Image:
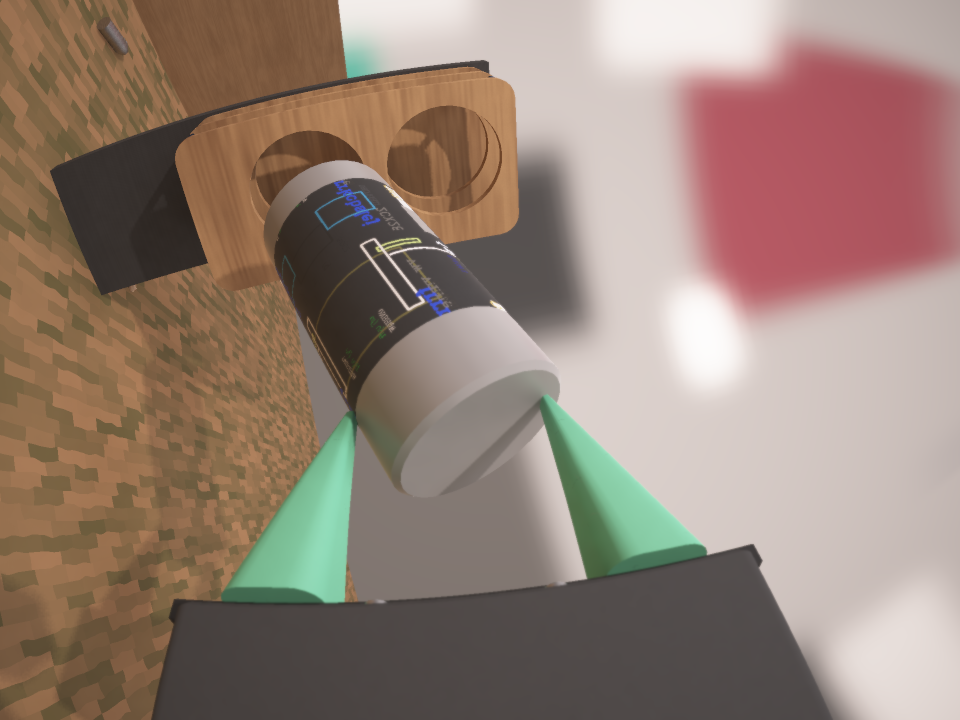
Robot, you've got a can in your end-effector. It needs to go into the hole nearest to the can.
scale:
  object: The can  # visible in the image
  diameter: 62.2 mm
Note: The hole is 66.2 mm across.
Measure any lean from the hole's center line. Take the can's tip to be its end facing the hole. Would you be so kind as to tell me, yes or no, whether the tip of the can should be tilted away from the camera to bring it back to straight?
Yes

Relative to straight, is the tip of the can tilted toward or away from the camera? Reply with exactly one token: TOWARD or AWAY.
TOWARD

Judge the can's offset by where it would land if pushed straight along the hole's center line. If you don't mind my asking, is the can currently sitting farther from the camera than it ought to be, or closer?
closer

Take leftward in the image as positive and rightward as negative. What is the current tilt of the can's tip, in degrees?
19°

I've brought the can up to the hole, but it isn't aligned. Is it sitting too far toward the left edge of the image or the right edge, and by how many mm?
The right edge, 9.8 mm
